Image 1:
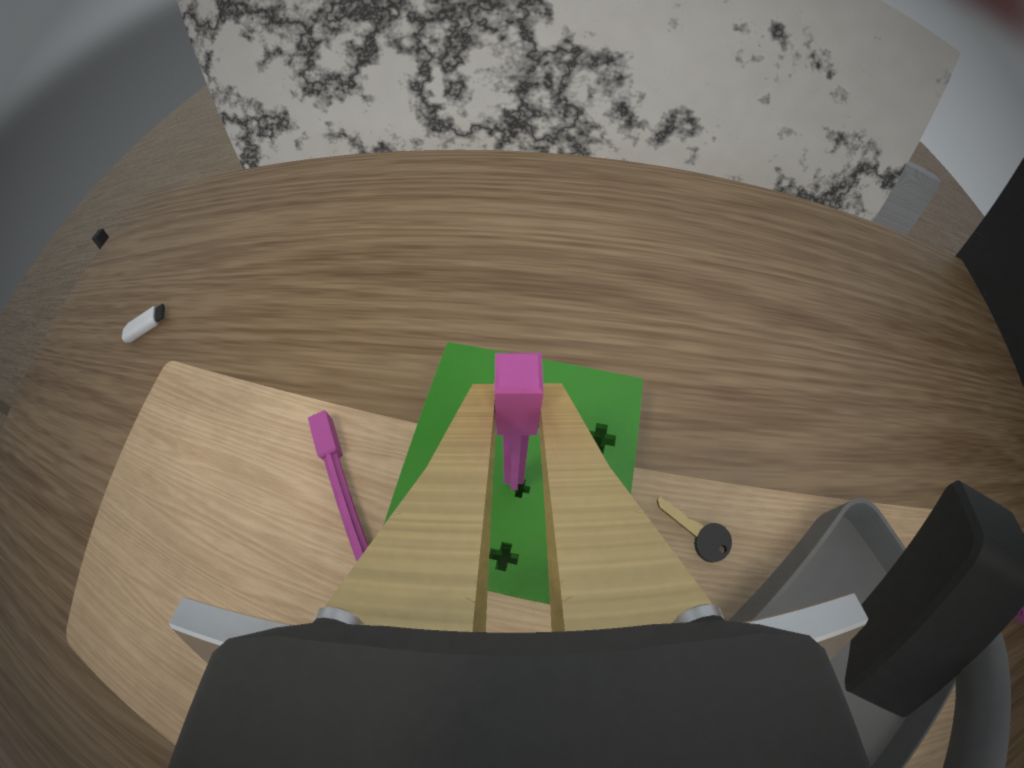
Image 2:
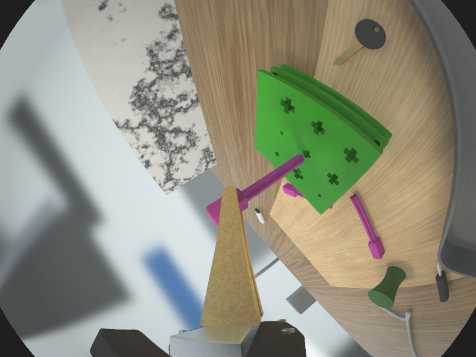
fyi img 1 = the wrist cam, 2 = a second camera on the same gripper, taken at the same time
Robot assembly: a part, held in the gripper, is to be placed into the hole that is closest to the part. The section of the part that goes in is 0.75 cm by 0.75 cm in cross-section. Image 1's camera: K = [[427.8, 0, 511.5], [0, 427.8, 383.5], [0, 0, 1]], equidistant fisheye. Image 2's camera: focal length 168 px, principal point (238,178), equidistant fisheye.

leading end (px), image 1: (513,480)
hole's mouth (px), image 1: (520,488)
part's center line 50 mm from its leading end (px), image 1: (516,426)
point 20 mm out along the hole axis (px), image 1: (520,472)
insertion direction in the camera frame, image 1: [0.01, 0.50, 0.87]
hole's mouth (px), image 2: (306,154)
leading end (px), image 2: (301,158)
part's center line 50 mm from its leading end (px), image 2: (249,192)
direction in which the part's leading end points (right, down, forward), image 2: [0.82, -0.50, 0.29]
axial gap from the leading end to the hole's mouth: 4 mm
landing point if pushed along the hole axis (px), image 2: (304,155)
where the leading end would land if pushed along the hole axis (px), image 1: (513,484)
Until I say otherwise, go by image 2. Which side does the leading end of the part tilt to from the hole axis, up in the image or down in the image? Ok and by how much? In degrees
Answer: down, 1°
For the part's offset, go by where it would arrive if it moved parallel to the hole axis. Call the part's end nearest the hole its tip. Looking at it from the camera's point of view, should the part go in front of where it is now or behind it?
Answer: front
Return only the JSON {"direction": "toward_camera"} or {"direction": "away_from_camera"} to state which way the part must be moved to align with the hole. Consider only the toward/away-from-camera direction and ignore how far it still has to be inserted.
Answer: {"direction": "toward_camera"}
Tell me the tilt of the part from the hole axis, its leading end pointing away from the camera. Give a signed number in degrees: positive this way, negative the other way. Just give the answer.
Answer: +1
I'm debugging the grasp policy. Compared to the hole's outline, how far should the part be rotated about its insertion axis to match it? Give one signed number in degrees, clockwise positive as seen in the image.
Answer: 13°
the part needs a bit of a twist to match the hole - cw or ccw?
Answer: cw
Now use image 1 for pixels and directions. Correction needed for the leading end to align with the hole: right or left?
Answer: right
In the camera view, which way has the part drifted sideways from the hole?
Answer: To the left
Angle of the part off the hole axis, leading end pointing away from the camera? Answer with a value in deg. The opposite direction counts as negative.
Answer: -1
